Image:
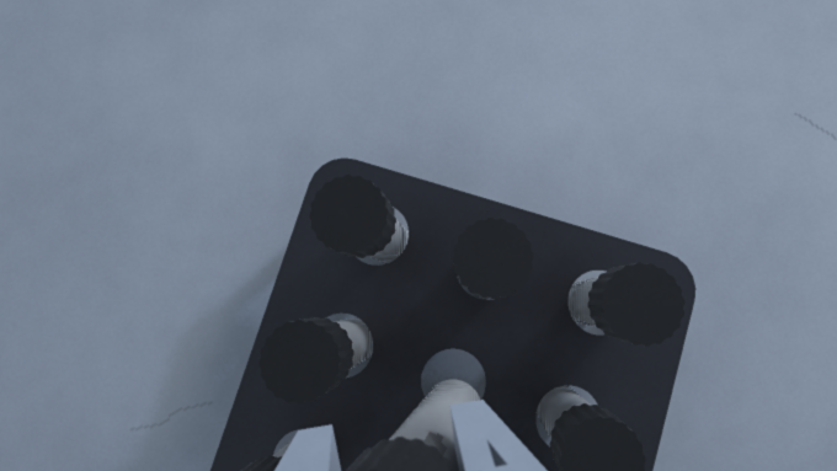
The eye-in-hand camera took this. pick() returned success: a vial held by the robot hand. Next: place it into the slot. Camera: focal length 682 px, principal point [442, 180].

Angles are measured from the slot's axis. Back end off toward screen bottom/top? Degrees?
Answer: Toward screen bottom, 2°
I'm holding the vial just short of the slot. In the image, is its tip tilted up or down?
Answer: Up
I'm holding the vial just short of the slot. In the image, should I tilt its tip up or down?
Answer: Down
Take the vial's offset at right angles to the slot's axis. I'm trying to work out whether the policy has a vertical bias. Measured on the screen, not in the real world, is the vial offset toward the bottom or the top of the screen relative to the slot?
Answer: Bottom
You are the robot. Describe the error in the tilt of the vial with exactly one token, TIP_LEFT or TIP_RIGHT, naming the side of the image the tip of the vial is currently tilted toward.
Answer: TIP_RIGHT
